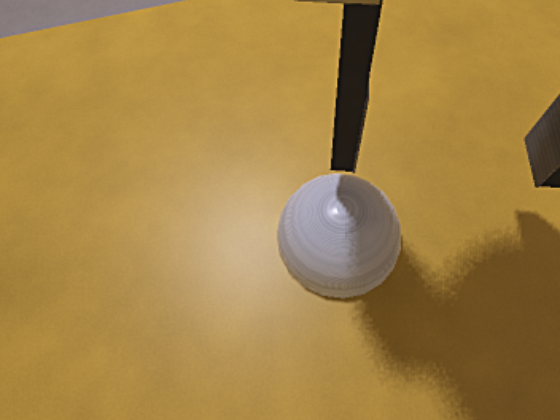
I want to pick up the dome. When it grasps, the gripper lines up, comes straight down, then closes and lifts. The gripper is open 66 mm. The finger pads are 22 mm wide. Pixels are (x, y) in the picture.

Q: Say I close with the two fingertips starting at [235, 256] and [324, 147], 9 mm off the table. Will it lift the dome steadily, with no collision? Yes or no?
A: No
